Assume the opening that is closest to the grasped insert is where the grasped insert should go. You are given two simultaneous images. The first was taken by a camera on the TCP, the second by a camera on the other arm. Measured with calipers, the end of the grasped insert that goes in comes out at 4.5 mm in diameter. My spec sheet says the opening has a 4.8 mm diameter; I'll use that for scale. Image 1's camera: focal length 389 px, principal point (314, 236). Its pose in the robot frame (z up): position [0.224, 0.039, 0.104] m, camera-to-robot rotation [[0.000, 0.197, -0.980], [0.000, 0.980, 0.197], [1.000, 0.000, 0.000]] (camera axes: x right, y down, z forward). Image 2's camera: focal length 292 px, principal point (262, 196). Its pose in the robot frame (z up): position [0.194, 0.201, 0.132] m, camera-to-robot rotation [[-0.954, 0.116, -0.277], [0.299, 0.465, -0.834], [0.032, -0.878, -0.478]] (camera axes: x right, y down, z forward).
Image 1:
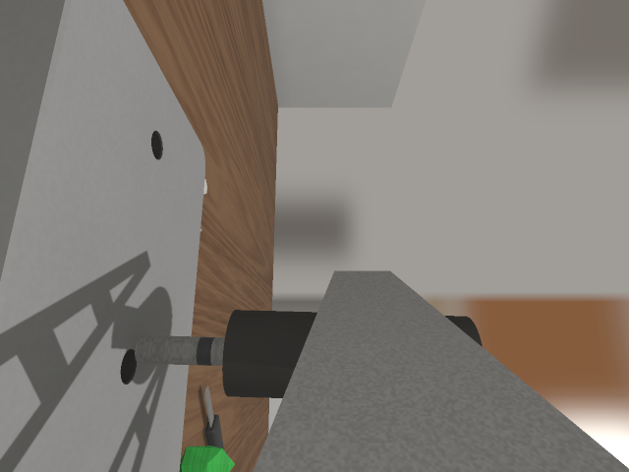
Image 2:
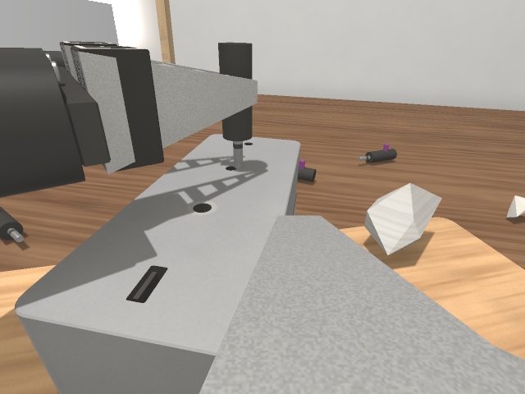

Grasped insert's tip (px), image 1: (141, 349)
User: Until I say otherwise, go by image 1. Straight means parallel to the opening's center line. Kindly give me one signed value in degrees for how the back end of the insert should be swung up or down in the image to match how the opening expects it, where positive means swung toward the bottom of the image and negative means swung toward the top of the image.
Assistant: -1.6°
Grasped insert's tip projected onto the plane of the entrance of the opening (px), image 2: (238, 167)
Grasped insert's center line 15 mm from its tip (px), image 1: (230, 351)
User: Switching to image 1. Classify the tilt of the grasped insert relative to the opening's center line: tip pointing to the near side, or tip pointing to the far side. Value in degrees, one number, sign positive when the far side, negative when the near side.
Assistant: 0.5
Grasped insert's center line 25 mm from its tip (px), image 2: (237, 115)
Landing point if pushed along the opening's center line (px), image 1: (139, 349)
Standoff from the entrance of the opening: 0 mm
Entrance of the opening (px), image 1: (129, 366)
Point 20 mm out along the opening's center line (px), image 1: (256, 366)
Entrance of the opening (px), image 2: (230, 168)
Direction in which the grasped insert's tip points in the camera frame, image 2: [-0.02, 0.87, 0.50]
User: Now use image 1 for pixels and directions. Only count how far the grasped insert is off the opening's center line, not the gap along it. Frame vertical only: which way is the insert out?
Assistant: Toward the top
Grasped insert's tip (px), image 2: (238, 166)
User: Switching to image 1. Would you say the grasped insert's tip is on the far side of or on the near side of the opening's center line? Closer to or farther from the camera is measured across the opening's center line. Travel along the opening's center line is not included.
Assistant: Far side
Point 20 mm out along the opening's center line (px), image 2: (230, 127)
